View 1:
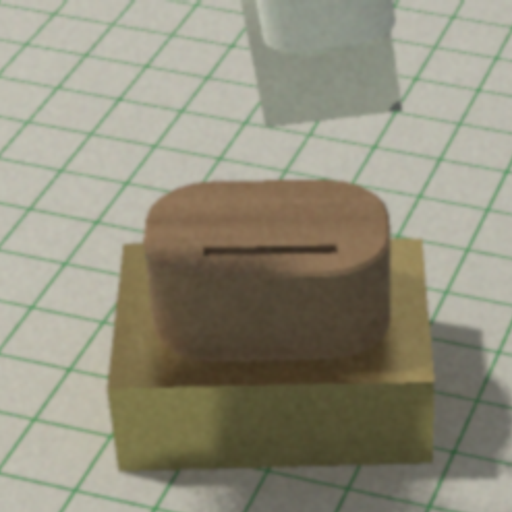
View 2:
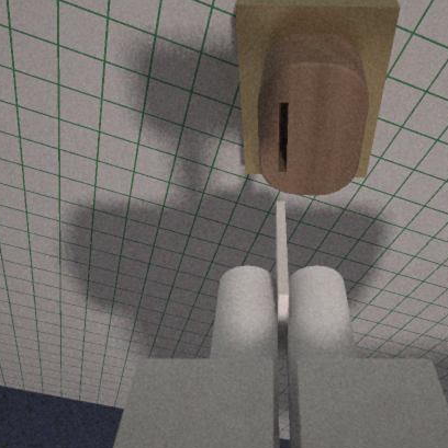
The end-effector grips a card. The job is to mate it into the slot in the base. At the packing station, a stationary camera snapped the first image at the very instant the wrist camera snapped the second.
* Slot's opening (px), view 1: [270, 250]
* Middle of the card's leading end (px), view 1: [334, 116]
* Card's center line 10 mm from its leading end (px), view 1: [325, 65]
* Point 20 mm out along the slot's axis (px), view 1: [265, 158]
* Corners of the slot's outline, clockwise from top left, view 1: [203, 247], [337, 244], [337, 253], [202, 255]
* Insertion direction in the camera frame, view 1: [-0.03, 0.73, 0.69]
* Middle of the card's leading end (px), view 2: [280, 236]
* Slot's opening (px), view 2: [283, 139]
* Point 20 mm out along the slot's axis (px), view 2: [279, 182]
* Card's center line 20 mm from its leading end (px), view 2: [281, 291]
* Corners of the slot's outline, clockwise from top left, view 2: [279, 102], [288, 102], [286, 172], [278, 171]
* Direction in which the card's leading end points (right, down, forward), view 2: [0.00, -0.62, 0.79]
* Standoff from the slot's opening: 27.9 mm
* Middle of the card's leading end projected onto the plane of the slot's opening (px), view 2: [284, 172]
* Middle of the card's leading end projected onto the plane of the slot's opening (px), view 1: [337, 247]
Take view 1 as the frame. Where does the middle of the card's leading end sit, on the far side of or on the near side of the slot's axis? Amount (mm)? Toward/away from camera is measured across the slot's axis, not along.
0.3 mm to the far side
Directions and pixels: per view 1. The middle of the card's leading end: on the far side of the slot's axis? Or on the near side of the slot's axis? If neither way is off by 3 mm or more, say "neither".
neither
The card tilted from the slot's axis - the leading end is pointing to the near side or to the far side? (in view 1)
Near side
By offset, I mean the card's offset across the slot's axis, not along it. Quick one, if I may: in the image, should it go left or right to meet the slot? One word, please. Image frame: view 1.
left
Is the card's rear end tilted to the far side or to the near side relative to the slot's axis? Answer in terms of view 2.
Near side
